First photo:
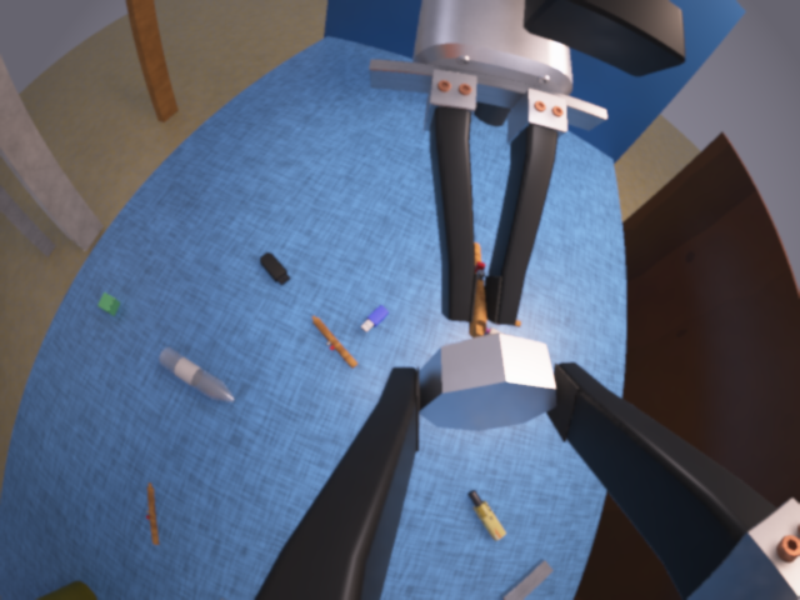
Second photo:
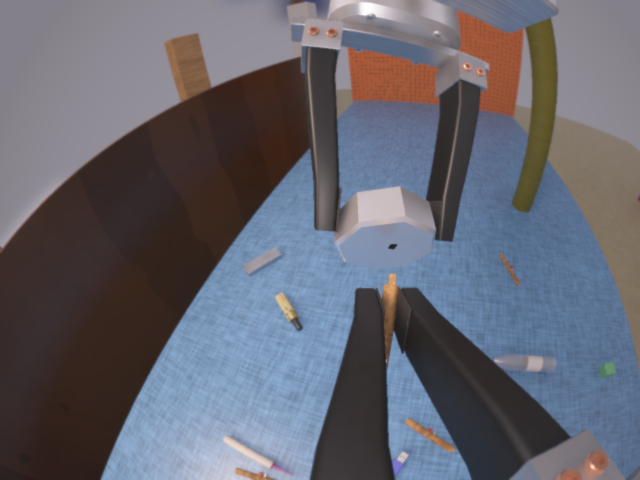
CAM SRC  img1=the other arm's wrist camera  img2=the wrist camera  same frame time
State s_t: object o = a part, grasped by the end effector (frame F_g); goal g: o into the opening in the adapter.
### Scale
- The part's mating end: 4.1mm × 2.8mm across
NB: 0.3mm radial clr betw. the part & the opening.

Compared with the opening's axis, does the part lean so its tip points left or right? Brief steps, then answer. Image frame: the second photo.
Tip at (392, 274)
20 mm back along its center line: (386, 323)
If it were straight, that would be at (396, 322)
The difference has a component of 10.8 px left
At about 2.54 px/mm, that's 10.8 / 2.54 = 4.3 mm
Its back end leans asin(4.3 / 20) = 12° that way, so its tip points right
Final answer: Right

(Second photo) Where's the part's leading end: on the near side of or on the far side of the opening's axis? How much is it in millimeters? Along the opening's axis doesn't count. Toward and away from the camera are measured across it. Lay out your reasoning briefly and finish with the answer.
The second photo: tip at (392, 274), opening at (392, 246)
The first photo: tip at (478, 337), opening at (482, 362)
Let g be the gap along the axis, d the offset away from the second photo's camera, and s the offset to the right in the second photo
s ≈ -1.1 mm
In the second photo it looks 11.5 mm out along the axis: 0.88 g + 0.48 d = 11.5
In the first photo it looks 9.1 mm out along the axis: 0.89 g - 0.38 d + 0.26 s = 9.1
Solving: g = 11.7 mm, d = 2.6 mm
Final answer: 2.6 mm to the far side

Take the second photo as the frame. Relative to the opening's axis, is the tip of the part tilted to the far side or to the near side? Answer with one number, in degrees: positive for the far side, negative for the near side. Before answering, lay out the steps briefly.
If it were straight, the part would be seen about 67° from end-on
It's seen about 80° from end-on
Its back end leans 80 - 67 = 13° to the far side, so its tip points to the near side
Final answer: -13

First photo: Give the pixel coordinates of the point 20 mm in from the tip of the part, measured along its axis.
(476, 305)

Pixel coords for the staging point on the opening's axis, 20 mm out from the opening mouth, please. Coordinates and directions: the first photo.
(476, 314)

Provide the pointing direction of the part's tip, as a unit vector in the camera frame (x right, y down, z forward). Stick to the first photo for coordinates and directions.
[-0.12, 0.57, -0.82]

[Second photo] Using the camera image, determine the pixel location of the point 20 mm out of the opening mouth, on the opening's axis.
(397, 291)

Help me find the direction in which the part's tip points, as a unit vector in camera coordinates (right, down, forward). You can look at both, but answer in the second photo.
[0.16, -0.95, 0.27]

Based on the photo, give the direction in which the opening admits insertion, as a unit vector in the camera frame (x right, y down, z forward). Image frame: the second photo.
[0.00, -0.86, 0.51]

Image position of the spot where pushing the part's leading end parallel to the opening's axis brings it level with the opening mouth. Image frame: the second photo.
(390, 249)

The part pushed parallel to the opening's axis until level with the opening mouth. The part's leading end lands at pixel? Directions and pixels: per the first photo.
(481, 366)
